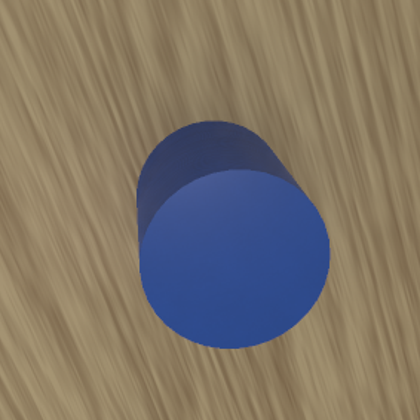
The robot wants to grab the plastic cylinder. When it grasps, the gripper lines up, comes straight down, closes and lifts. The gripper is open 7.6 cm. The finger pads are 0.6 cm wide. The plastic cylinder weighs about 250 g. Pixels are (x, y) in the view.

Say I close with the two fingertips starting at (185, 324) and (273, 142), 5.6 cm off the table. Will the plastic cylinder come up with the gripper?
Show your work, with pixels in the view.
Way in: clear.
The fingers overlap it by 3.3 cm from their tips.
Width at the pads: 6.2 cm
Once gripped, the pads press on it head-on.
Weight: about 250 g
Center of mass: (220, 225), 0.3 cm horizontally from the middle of where it's gripped
The pads can hold that.
Answer: Yes.
